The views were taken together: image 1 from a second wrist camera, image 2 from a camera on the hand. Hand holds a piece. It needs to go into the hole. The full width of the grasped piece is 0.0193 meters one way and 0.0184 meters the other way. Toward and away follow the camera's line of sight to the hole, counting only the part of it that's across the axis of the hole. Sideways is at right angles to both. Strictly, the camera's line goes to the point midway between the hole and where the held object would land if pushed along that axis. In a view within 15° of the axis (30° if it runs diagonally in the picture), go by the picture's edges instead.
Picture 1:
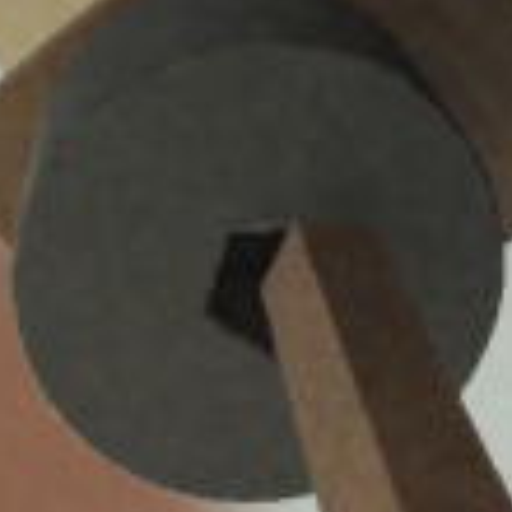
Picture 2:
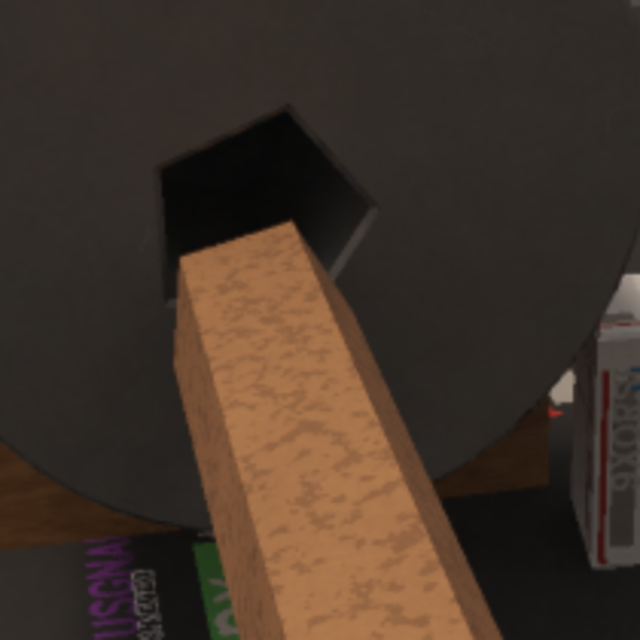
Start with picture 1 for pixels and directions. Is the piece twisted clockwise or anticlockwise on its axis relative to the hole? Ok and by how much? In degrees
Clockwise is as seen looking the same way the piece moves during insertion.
clockwise, 7 deg
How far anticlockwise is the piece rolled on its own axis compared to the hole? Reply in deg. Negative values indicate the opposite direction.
-7
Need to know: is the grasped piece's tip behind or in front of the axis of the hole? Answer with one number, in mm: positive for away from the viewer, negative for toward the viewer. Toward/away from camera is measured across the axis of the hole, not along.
-1.6
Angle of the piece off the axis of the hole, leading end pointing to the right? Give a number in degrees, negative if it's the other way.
-1
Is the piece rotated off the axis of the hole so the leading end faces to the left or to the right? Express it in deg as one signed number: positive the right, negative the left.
-1
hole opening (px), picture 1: (275, 288)
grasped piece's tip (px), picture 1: (325, 274)
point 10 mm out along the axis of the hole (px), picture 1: (281, 313)
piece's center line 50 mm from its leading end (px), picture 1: (378, 413)
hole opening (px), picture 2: (257, 224)
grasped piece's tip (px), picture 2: (254, 311)
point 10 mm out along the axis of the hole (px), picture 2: (269, 255)
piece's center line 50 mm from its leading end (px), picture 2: (329, 526)
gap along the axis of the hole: 3.8 mm
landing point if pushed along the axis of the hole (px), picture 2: (250, 299)
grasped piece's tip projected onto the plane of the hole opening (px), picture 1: (322, 265)
